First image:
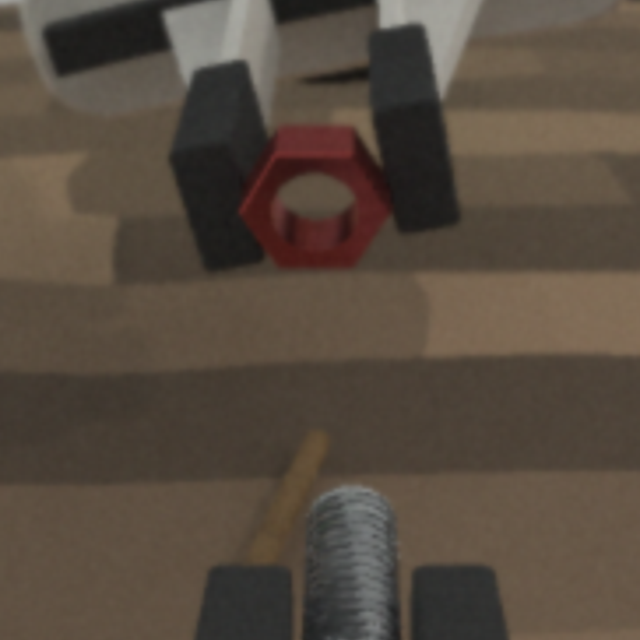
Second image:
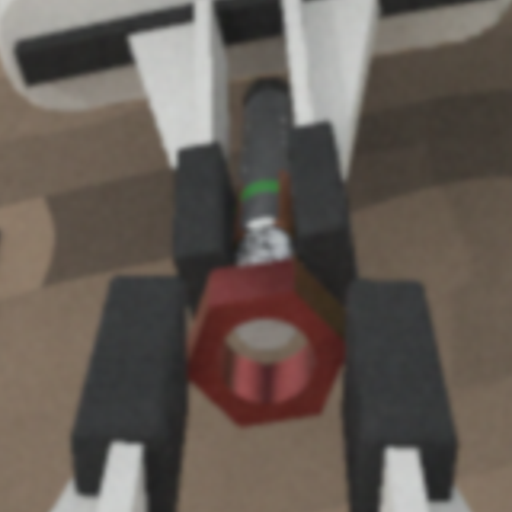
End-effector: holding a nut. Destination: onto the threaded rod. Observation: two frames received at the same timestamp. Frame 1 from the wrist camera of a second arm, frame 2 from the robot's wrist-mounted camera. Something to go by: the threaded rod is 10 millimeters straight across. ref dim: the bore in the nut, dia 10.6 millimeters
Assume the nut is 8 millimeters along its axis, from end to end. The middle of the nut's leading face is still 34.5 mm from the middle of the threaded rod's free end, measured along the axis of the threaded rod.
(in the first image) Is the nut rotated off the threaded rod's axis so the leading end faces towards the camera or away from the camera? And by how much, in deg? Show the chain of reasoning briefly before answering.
Leading end at (314, 213)
10 mm back along its center line: (316, 177)
If it were straight, that would be at (316, 177)
The difference has a component of 0.2 px towards the camera
At about 7.0 px/mm, that's 0.2 / 7.0 = 0.0 mm
Its tail end leans asin(0.0 / 10) = 0° that way
Answer: 0 deg
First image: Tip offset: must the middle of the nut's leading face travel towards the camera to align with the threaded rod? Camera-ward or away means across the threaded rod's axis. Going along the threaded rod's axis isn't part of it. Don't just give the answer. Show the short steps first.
The first image: leading end at (314, 213), threaded rod at (351, 519)
The second image: leading end at (266, 323), threaded rod at (265, 323)
Let g be the gap along the axis, d the offset away from the first image's camera, and s the offset to the right in the first image
s ≈ -4.9 mm
In the first image it looks 37.1 mm out along the axis: 0.65 g - 0.76 d - 0.02 s = 37.1
In the second image it looks 0.0 mm out along the axis: 0.5 g + 0.84 d + 0.21 s = 0.0
Solving: g = 34.4 mm, d = -19.3 mm
Answer: No
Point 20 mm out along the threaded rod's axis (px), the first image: (351, 411)
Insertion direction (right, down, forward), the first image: [0.00, 0.67, -0.74]
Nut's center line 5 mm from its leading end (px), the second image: (266, 345)
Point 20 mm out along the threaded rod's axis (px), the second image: (264, 397)
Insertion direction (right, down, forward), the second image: [-0.01, -0.47, 0.88]
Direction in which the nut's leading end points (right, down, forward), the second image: [0.00, -0.47, 0.88]
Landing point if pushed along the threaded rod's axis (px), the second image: (269, 200)
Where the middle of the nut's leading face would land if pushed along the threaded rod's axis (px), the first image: (307, 372)
